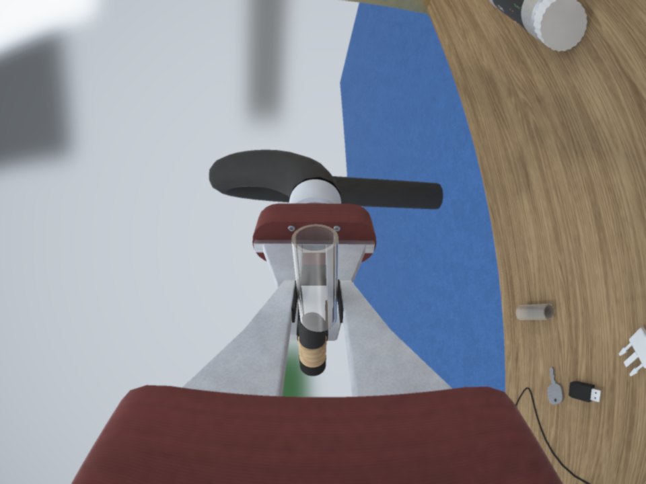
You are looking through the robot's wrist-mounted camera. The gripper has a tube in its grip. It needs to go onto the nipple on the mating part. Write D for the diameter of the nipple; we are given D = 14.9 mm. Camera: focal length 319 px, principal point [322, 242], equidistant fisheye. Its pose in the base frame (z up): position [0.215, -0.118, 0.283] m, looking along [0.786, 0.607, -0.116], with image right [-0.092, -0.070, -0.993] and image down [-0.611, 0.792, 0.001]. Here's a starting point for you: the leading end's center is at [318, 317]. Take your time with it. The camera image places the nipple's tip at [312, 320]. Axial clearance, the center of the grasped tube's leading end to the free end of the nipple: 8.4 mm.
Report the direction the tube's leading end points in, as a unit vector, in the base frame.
[0.01, 1.00, -0.09]
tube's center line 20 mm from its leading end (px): [317, 289]
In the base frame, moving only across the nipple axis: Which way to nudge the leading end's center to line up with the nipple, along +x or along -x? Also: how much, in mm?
4.5 mm +x
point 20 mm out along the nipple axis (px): [311, 294]
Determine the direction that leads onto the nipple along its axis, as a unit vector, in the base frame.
[0.00, 1.00, -0.06]
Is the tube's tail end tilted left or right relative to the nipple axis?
left
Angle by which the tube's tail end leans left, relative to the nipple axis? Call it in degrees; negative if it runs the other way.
2
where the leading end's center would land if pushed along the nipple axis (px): [318, 327]
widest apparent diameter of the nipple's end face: 22 px
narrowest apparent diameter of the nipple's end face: 17 px
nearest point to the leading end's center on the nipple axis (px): [311, 310]
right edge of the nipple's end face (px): [323, 320]
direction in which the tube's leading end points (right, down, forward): [0.02, 0.78, 0.62]
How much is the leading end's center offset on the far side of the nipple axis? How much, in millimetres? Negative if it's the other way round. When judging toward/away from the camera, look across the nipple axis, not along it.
-4.3
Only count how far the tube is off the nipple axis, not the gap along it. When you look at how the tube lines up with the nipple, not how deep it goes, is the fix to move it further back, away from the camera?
Yes
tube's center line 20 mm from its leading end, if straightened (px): [319, 289]
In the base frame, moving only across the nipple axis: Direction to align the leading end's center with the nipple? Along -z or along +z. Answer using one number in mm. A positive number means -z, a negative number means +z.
-3.0
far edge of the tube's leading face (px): [318, 303]
